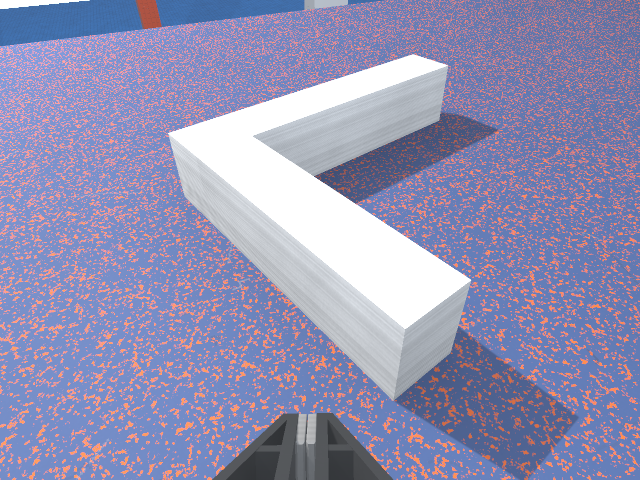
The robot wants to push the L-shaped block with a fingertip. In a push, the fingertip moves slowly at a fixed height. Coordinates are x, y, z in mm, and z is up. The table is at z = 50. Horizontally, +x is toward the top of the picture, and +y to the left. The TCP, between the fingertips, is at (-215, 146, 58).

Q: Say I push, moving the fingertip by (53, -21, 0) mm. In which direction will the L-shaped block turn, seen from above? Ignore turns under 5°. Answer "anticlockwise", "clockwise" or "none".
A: anticlockwise

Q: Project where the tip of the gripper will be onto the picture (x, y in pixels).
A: (370, 287)
